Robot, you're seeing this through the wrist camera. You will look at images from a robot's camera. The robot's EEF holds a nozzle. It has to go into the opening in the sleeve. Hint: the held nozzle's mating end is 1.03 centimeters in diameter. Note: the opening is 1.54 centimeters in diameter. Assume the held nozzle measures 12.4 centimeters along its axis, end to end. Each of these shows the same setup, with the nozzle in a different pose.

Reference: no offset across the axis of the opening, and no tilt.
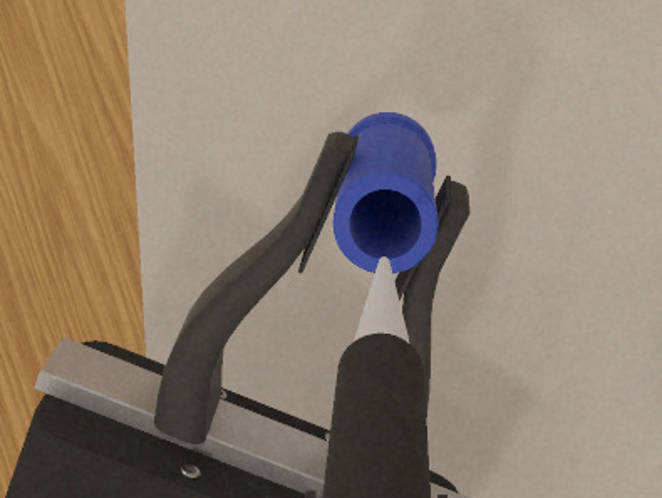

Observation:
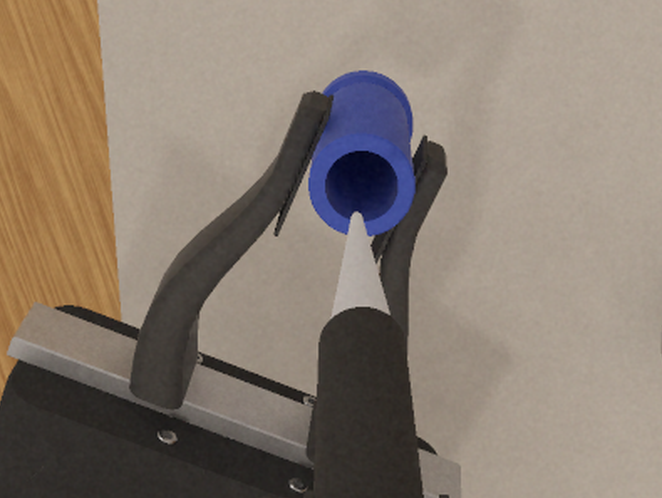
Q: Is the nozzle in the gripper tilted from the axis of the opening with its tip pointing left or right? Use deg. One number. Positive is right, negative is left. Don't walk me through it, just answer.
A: -2

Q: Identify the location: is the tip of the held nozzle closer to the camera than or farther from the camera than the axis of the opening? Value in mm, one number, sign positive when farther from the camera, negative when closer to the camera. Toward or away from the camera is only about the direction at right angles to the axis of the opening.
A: -1

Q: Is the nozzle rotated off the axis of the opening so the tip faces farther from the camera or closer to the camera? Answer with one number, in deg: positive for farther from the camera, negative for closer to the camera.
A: -3

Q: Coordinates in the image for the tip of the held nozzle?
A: [356, 217]

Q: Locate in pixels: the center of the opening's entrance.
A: [361, 186]

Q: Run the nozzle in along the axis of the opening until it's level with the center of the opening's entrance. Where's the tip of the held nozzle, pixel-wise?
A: [358, 180]

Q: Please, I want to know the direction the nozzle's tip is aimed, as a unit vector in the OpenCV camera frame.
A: [-0.03, -0.44, 0.90]
